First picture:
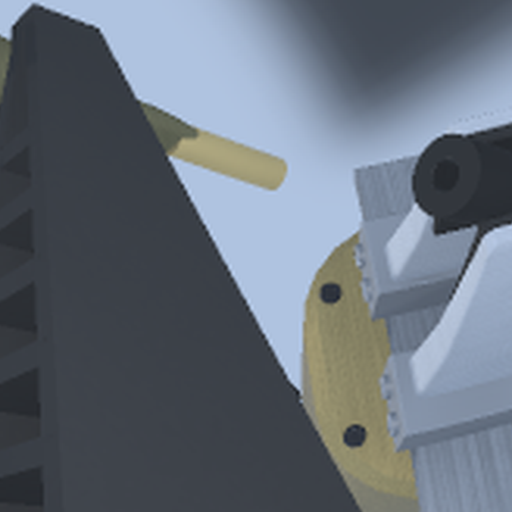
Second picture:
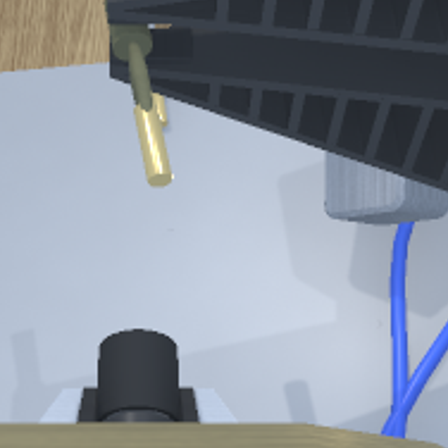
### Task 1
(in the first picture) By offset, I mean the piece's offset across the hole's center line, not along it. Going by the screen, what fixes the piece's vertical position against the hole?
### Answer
Bring it higher
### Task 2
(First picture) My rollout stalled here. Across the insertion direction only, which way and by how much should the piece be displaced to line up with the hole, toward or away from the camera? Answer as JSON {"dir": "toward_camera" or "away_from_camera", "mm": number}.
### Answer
{"dir": "toward_camera", "mm": 1.2}
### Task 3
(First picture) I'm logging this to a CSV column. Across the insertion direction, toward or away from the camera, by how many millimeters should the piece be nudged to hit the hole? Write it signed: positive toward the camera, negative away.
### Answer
1.2
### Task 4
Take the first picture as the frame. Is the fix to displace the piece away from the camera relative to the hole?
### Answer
No
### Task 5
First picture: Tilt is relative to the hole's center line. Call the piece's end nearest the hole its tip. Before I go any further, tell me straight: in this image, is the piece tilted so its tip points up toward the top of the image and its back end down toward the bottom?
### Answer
No
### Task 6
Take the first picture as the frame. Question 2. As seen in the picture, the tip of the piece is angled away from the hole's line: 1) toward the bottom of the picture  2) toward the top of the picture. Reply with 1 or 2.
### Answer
1
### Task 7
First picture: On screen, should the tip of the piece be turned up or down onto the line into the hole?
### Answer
up
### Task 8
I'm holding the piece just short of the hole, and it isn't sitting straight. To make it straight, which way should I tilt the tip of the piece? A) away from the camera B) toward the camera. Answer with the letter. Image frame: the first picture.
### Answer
A
